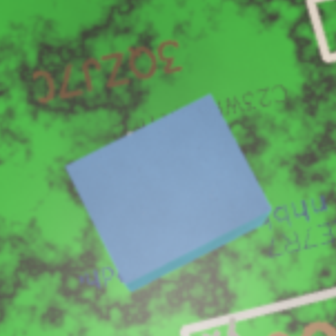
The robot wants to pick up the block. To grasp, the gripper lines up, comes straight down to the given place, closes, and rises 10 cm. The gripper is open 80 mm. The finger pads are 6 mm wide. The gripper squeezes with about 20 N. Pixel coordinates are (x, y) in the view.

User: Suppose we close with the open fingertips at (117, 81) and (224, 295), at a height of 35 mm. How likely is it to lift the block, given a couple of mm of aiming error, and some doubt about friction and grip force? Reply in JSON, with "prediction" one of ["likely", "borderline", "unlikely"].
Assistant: {"prediction": "likely"}
